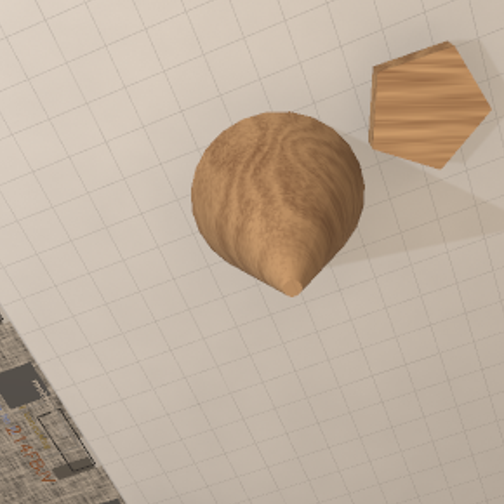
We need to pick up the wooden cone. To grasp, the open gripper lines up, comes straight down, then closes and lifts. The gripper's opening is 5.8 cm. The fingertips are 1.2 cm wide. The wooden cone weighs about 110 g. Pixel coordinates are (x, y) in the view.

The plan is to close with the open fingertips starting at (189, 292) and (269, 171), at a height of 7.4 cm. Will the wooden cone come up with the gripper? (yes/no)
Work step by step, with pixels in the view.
Way in: clear.
Between the pads: nothing. They close 1.0 cm to the side of it.
Answer: no
